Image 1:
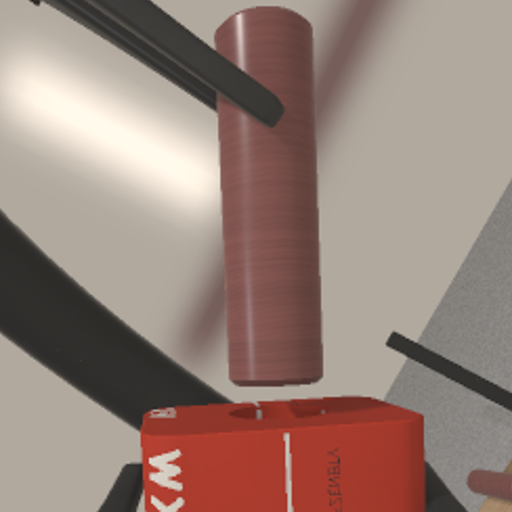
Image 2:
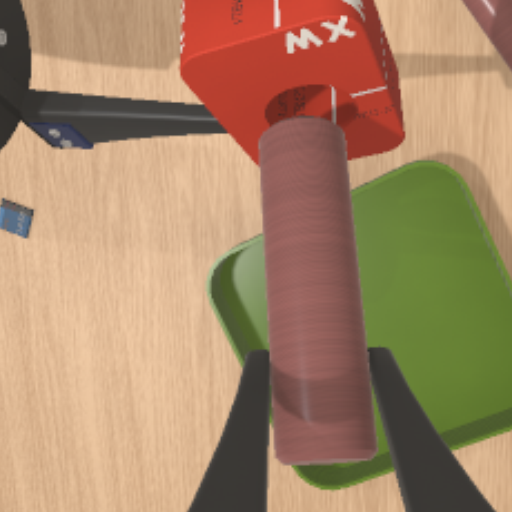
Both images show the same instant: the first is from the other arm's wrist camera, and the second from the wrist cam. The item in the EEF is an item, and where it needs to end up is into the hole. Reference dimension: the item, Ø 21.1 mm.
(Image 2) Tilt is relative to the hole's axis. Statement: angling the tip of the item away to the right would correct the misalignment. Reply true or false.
true
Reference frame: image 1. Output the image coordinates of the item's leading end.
[276, 383]
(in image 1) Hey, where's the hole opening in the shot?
[279, 411]
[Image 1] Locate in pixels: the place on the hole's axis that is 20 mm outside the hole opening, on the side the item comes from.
[275, 323]
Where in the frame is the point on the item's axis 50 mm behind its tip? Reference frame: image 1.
[267, 154]
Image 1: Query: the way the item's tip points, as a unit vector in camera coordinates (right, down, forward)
[0.04, 1.00, 0.07]
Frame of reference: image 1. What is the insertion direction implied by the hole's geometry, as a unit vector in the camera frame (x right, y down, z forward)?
[0.05, 0.99, 0.11]
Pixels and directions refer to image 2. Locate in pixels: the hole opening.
[311, 112]
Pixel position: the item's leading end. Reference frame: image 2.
[301, 136]
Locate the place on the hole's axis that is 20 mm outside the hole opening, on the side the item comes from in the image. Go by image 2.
[314, 185]
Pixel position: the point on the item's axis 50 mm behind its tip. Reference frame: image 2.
[317, 336]
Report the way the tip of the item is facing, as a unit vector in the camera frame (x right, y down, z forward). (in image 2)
[-0.05, -0.94, 0.34]
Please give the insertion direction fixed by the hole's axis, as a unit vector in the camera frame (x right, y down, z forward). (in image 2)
[-0.02, -0.94, 0.34]
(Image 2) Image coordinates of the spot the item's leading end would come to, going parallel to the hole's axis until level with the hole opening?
[300, 113]
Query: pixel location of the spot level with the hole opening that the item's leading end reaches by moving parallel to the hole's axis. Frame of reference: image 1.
[277, 413]
